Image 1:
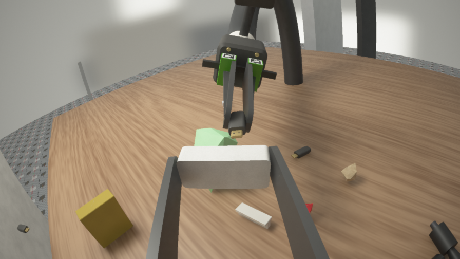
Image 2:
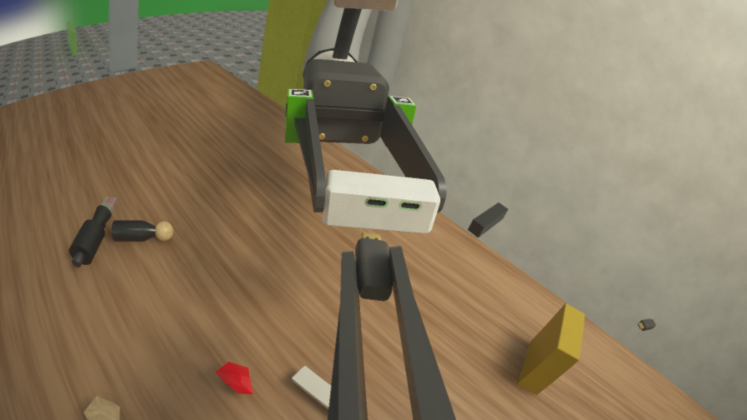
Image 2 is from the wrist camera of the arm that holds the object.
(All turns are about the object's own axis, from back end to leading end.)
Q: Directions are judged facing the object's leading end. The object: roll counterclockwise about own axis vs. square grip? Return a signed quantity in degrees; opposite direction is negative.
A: 18

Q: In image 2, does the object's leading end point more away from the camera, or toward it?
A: Away

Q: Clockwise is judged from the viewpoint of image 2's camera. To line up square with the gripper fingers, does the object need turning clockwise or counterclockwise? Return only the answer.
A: Counterclockwise

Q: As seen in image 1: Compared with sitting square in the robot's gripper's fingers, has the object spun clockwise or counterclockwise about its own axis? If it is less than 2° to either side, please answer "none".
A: Counterclockwise

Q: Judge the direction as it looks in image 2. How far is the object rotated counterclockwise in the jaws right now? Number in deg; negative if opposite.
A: -18
